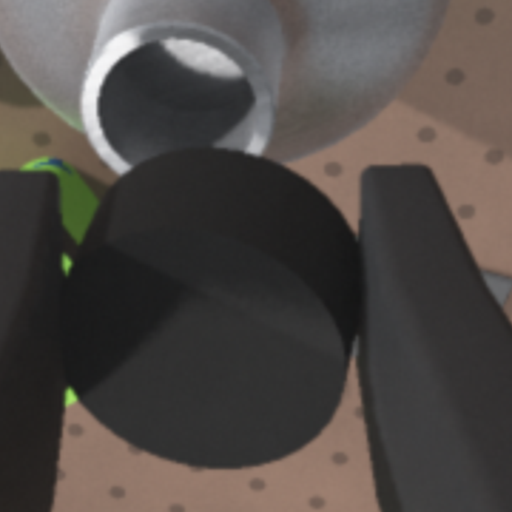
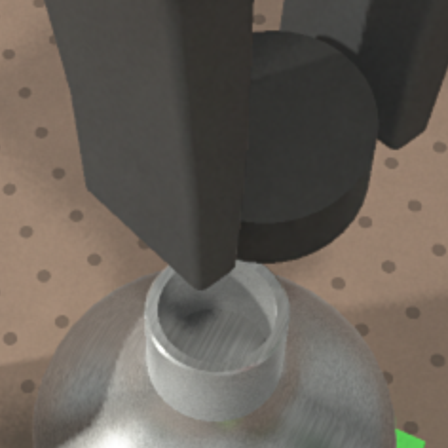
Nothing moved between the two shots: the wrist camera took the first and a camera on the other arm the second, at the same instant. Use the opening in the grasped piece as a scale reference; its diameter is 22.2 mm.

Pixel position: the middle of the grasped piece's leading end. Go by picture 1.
[225, 264]

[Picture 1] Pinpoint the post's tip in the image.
[176, 111]

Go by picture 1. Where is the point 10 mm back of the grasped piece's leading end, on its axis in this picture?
[203, 331]

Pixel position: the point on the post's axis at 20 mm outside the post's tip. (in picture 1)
[156, 207]

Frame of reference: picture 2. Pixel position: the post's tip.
[216, 309]

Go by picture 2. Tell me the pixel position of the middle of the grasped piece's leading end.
[266, 171]

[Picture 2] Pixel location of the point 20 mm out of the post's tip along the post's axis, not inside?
[220, 241]

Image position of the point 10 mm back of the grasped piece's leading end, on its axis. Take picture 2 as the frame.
[266, 136]

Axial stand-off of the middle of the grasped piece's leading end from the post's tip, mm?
29.4 mm

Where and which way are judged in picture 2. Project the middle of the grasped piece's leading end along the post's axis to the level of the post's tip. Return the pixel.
[255, 280]

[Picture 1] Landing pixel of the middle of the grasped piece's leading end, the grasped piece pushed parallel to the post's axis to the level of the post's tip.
[246, 115]

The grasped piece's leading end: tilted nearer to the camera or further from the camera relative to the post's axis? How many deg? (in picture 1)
nearer, 5 deg

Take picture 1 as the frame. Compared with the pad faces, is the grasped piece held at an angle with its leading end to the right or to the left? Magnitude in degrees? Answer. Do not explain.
right, 12 deg

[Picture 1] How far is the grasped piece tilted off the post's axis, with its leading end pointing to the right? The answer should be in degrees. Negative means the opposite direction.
6
